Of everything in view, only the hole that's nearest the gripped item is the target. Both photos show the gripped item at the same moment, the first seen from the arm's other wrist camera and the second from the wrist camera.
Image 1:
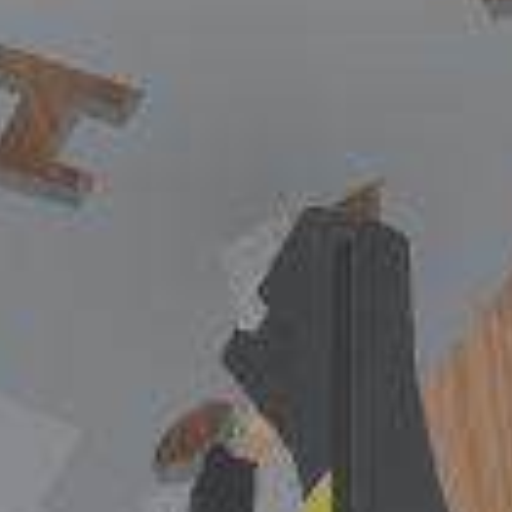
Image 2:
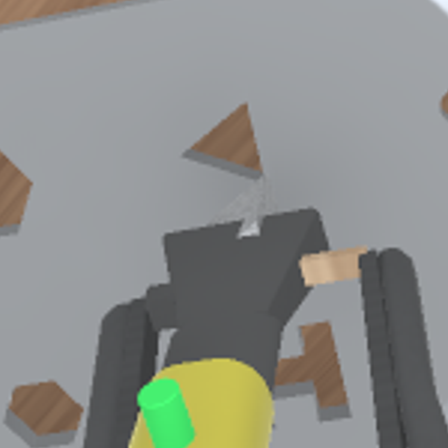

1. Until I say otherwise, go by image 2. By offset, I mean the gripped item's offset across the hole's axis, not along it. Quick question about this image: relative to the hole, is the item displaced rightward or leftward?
It's displaced rightward.

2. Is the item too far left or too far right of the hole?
right

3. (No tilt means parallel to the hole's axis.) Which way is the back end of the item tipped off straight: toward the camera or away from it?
The back end is tipped away from the camera.

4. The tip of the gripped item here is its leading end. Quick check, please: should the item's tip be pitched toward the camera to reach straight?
No

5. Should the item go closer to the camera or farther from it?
Closer

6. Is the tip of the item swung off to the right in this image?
Yes.

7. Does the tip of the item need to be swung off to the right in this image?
No.

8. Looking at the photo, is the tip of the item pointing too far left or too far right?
It's pointing too far right.
